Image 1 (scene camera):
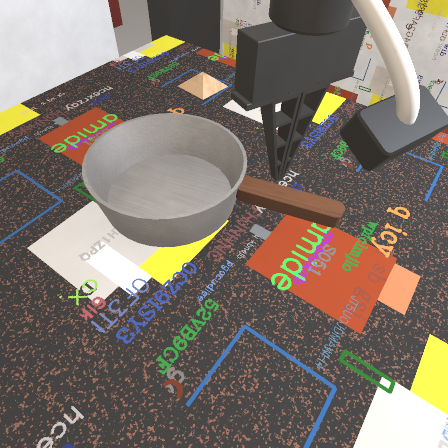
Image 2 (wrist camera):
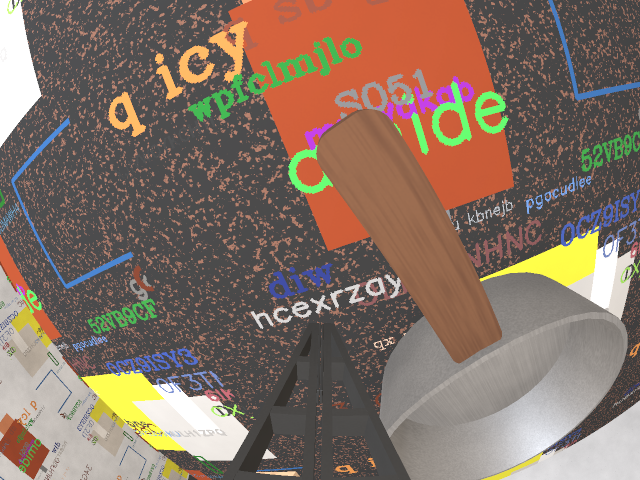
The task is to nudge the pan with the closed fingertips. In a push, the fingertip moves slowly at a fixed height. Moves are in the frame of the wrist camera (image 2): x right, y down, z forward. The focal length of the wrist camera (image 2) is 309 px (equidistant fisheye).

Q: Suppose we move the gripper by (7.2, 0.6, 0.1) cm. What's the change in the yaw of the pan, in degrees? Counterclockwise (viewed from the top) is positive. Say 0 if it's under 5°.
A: -15

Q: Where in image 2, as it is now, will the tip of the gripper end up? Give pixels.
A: (459, 334)

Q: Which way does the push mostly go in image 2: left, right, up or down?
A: right

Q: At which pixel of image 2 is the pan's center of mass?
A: (493, 380)

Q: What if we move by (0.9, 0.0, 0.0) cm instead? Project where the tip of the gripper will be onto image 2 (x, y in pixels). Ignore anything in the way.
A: (340, 329)

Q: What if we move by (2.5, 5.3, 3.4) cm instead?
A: (361, 392)
